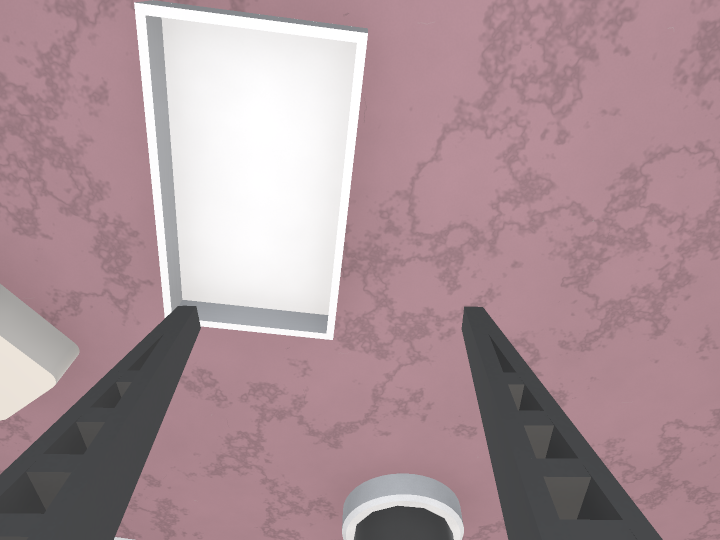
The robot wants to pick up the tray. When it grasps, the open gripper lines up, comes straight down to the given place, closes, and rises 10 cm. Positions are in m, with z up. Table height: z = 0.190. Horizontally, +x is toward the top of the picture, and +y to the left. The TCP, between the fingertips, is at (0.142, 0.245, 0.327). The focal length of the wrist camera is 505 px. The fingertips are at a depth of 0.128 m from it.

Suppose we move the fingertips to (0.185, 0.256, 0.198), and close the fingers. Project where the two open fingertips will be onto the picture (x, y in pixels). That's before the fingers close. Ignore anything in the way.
(244, 59) and (399, 58)

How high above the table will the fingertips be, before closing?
0.008 m

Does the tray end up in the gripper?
Yes
